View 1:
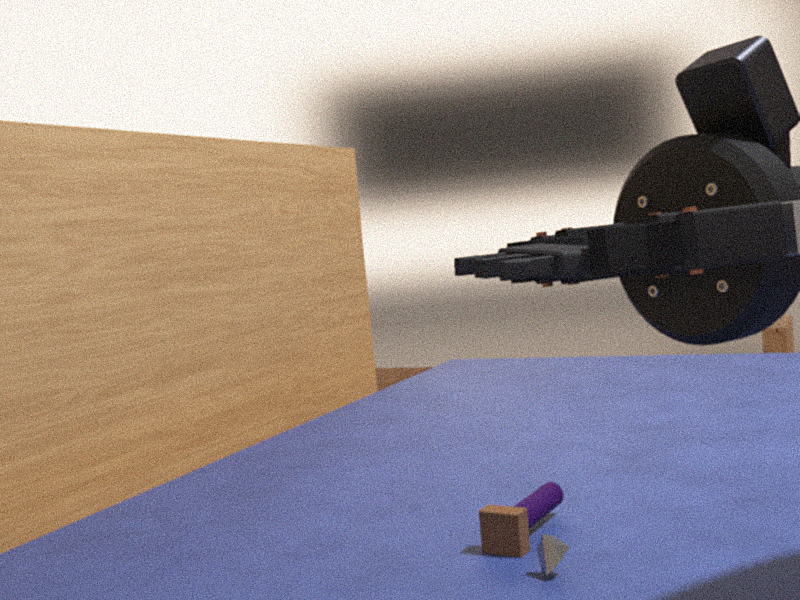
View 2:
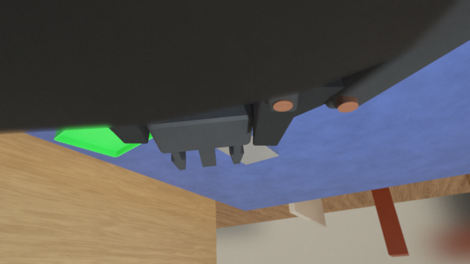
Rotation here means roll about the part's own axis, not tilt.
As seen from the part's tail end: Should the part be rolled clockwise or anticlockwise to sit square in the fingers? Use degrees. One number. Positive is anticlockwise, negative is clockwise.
-8
